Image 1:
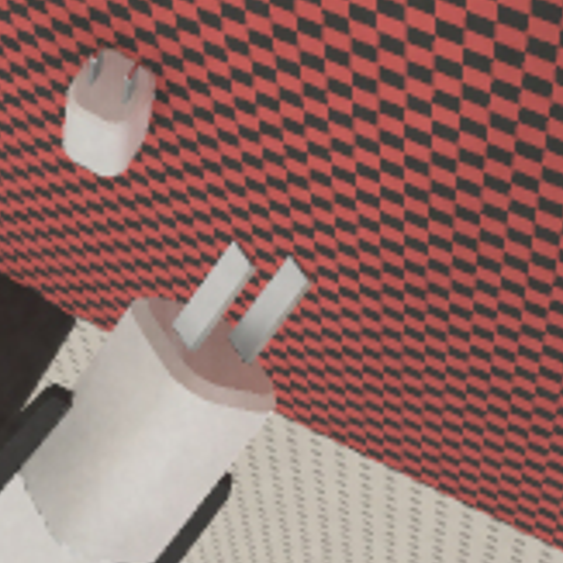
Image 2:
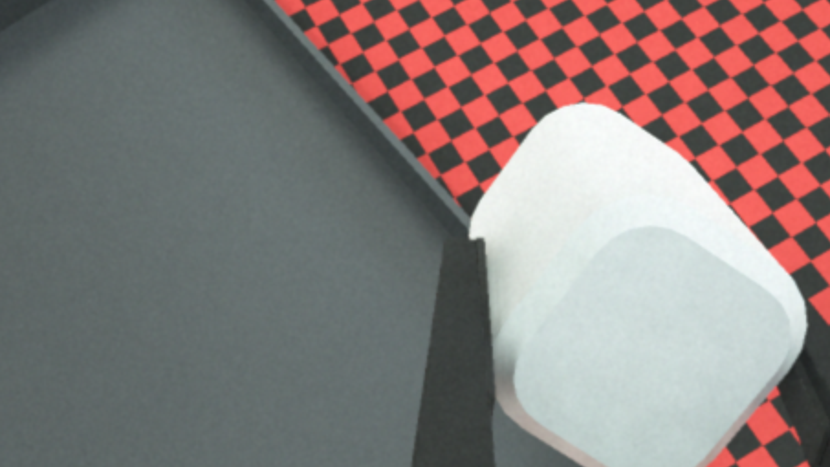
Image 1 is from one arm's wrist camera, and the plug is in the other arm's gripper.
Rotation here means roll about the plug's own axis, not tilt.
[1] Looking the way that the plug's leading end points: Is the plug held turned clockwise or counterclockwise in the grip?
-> Clockwise
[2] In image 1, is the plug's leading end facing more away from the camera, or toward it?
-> Toward
